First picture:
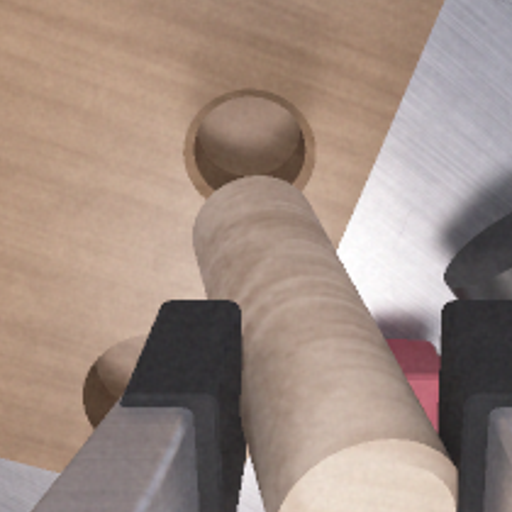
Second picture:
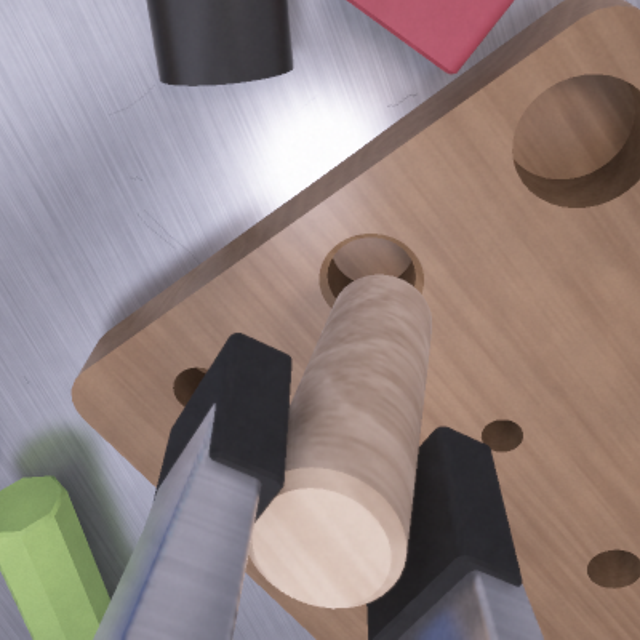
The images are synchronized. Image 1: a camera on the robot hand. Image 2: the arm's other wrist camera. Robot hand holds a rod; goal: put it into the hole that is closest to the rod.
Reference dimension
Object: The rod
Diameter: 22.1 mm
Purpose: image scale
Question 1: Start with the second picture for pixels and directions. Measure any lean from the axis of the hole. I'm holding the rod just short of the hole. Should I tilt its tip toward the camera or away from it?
Toward the camera.
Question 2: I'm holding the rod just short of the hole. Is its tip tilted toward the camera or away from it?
Away from the camera.
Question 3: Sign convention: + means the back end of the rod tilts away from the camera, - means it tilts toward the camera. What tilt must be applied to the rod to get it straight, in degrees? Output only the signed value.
+8
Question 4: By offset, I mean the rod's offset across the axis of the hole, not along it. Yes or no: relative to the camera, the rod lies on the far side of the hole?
No
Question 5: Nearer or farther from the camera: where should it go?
farther
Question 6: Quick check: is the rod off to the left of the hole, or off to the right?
It's off to the right.
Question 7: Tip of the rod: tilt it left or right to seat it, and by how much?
Left by 6°
